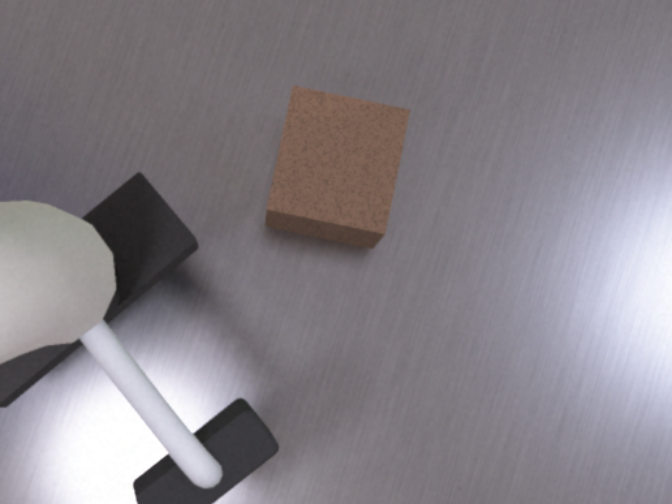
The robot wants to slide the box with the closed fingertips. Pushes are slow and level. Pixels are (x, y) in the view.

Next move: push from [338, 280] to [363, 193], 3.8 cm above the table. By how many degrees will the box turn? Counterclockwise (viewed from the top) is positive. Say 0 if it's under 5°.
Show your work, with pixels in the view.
In the view, it goes mostly up.
The center of mass is at [334, 170].
The push's line passes right of the center of mass.
Pushing up, right of the center of mass, turns it counterclockwise.
Answer: 32
